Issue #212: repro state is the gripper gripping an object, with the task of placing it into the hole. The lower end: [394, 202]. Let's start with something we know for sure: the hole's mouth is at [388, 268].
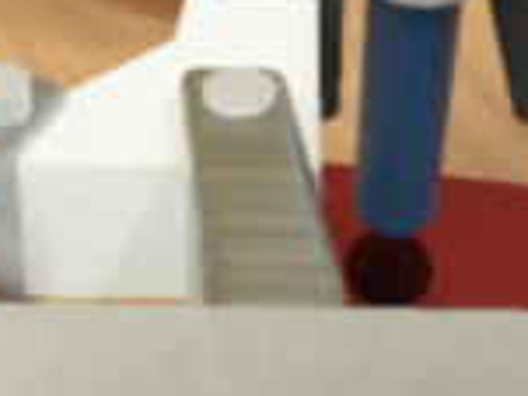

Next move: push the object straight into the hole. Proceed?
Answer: Yes. It's lined up and straight, so slide it straight in.
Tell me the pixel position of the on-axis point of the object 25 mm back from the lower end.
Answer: [410, 39]
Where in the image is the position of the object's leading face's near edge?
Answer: [391, 233]
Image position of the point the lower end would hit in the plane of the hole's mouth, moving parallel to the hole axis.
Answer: [388, 268]
